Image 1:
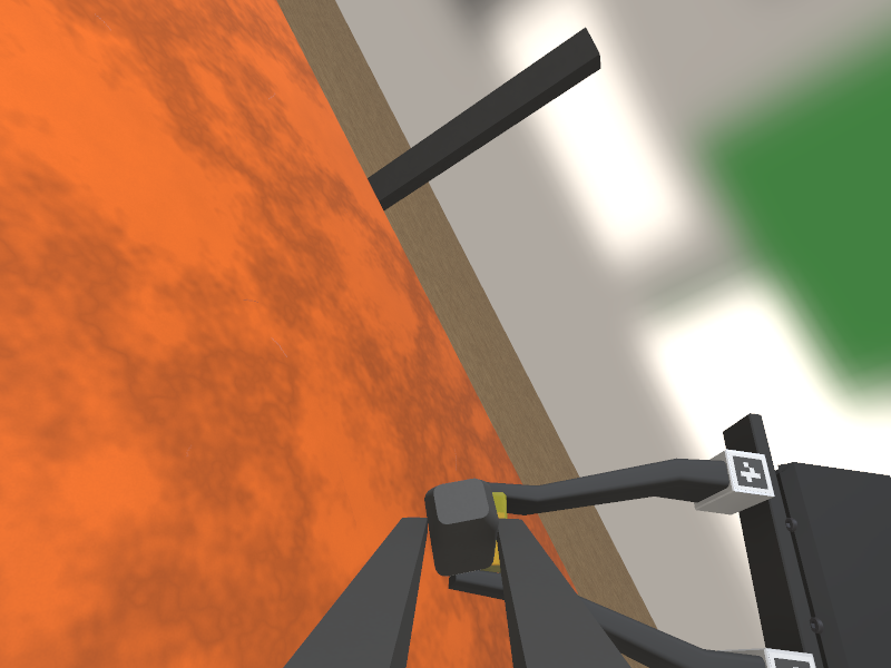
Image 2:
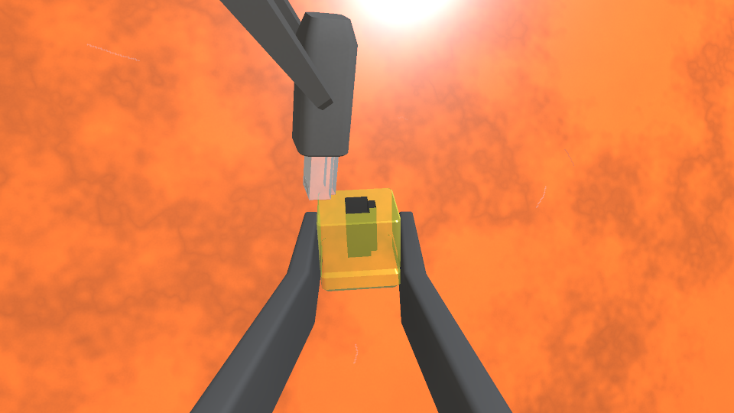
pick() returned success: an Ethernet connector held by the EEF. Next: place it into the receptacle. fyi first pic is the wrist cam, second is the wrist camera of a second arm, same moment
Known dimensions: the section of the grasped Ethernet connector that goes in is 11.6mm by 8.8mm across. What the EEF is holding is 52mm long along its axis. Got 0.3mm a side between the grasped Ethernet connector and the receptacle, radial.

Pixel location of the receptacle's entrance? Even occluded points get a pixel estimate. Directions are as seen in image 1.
(471, 526)
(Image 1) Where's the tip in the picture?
(461, 563)
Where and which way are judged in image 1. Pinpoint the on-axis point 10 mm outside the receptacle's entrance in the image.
(470, 519)
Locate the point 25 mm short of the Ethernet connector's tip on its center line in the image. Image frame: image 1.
(461, 537)
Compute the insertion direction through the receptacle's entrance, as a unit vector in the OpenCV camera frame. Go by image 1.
[0.06, 0.53, 0.85]
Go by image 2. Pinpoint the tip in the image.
(316, 192)
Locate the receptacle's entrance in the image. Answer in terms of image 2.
(356, 204)
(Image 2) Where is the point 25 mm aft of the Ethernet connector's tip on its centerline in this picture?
(321, 113)
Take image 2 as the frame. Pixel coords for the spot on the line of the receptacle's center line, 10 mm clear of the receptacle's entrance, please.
(355, 174)
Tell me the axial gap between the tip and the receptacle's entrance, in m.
0.004 m
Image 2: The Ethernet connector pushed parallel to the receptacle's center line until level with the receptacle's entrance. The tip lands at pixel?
(317, 202)
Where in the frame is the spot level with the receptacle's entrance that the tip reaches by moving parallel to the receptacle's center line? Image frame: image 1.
(462, 564)
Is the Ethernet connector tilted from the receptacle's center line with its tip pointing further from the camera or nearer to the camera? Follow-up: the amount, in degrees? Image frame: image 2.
further, 2°
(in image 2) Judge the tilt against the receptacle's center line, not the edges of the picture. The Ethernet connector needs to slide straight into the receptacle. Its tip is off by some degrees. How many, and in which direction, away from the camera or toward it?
2 degrees, away from the camera.
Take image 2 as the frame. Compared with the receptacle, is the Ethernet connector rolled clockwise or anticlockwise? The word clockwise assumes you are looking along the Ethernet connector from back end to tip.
anticlockwise
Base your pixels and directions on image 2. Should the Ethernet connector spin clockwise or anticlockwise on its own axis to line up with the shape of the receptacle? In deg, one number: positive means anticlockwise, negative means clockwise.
-12
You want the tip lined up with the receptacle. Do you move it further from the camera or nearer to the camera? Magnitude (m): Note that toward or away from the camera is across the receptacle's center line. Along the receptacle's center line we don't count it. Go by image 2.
nearer, 0.003 m
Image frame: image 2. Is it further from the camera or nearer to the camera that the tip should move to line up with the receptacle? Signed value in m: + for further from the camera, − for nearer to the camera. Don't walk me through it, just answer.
-0.003
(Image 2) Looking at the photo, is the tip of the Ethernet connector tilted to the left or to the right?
To the left.
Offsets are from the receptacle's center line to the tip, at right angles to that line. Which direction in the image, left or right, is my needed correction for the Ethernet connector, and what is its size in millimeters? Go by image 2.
Right, 12 mm
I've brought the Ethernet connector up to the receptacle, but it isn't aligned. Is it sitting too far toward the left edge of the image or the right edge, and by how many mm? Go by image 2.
The left edge, 12 mm
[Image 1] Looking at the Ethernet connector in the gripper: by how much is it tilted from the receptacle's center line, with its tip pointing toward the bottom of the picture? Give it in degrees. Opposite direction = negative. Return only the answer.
7
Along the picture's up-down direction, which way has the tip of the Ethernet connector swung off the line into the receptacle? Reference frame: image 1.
Downward
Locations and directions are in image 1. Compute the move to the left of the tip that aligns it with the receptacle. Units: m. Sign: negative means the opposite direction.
-0.003
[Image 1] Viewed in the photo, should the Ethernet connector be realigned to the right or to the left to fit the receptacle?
Right
